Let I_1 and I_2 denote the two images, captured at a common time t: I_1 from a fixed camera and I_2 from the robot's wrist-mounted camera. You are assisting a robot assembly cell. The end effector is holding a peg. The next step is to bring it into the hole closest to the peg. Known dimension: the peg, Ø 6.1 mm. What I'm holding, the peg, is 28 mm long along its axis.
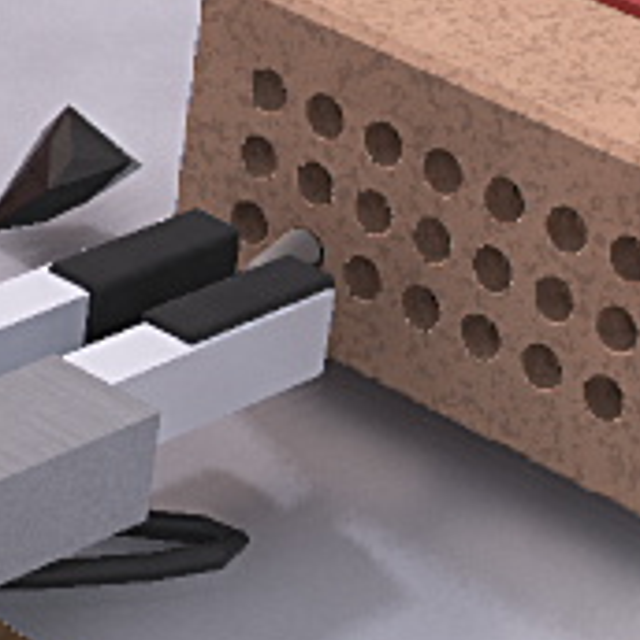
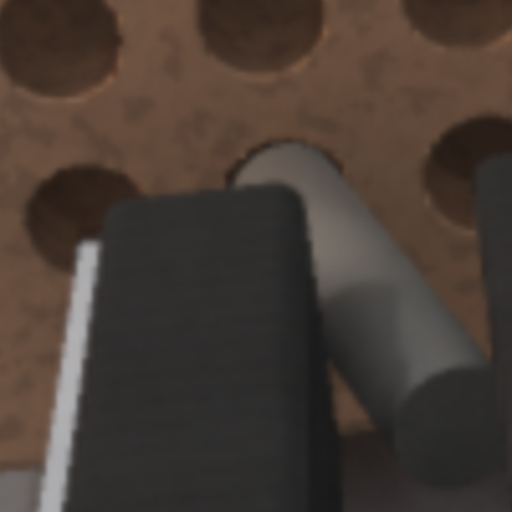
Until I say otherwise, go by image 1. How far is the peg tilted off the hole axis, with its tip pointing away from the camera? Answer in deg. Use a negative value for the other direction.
14
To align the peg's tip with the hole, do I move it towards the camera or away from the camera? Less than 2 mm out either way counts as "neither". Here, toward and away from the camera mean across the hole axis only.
neither
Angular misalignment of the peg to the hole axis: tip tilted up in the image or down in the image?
up
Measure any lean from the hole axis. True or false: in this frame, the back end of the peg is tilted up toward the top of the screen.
False
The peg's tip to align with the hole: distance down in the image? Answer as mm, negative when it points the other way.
0.6
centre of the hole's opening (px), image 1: (304, 250)
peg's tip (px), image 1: (300, 248)
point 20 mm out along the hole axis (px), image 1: (212, 288)
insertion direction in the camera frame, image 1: [0.76, -0.30, 0.58]
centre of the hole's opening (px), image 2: (287, 200)
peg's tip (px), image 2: (285, 196)
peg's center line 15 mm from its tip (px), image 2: (368, 308)
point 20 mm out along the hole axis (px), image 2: (286, 385)
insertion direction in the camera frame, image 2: [-0.02, -0.38, 0.93]
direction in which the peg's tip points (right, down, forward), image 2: [-0.29, -0.30, 0.91]
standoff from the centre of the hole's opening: 1.0 mm
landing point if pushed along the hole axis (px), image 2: (285, 188)
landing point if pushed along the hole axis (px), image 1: (305, 246)
